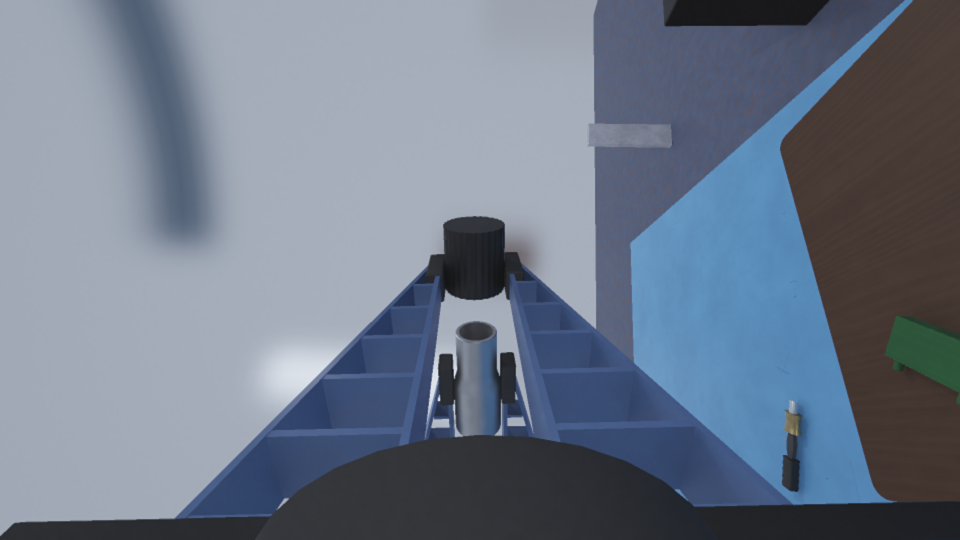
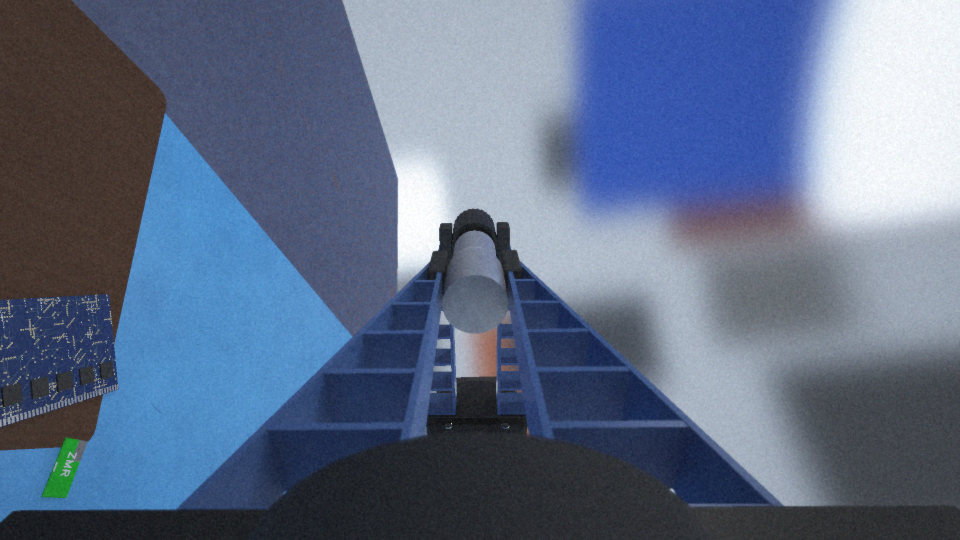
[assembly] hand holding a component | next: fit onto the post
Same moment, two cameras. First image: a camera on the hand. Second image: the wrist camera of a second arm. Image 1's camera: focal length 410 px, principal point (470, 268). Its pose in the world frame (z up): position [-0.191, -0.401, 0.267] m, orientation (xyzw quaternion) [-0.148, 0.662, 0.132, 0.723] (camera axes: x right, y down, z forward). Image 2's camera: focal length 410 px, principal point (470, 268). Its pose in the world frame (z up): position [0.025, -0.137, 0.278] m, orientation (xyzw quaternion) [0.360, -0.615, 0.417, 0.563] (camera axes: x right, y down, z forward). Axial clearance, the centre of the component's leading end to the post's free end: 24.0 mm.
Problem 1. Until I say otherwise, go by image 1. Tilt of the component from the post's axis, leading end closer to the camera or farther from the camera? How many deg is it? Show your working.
If it were straight, the component would be seen about 65° from end-on
It's seen about 65° from end-on
Its tail end leans 65 - 65 = 0°
Final answer: 0°

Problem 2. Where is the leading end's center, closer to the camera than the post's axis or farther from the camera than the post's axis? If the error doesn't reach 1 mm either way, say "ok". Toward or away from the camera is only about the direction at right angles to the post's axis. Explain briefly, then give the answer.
Image 1: leading end at (474, 287), post at (476, 331)
Image 2: leading end at (474, 244), post at (474, 249)
Let g be the gap along the axis, d the offset away from image 1's camera, and s the offset to the right in image 1
s ≈ -0.1 mm
In image 1 it looks 17.2 mm out along the axis: 0.85 g + 0.52 d = 17.2
In image 2 it looks 2.7 mm out along the axis: 0.35 g + 0.93 d = 2.7
Solving: g = 24.0 mm, d = -6.1 mm
Final answer: closer
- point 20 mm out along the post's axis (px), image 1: (475, 289)
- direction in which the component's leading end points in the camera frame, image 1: [0.01, 0.93, 0.38]
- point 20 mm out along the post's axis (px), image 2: (474, 235)
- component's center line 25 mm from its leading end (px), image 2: (473, 228)
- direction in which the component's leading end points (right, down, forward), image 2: [0.01, 0.41, -0.91]
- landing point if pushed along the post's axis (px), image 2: (474, 263)
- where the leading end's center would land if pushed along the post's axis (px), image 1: (476, 339)

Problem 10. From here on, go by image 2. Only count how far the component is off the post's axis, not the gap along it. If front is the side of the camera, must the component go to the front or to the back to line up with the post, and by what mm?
To the front, 6.3 mm.

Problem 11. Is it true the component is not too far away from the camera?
No
